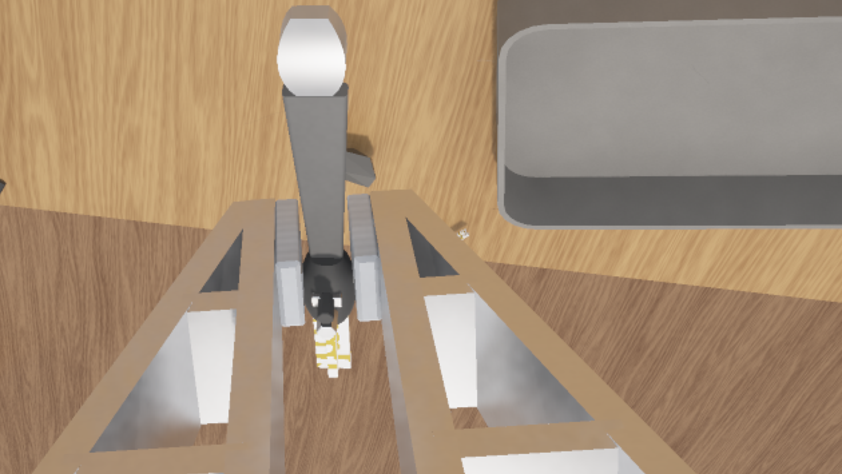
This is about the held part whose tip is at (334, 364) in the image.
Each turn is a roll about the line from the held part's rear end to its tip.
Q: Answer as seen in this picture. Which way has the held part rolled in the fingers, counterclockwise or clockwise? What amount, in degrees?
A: 7° clockwise
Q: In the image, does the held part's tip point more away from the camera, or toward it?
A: away
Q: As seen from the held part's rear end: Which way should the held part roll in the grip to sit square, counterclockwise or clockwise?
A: counterclockwise
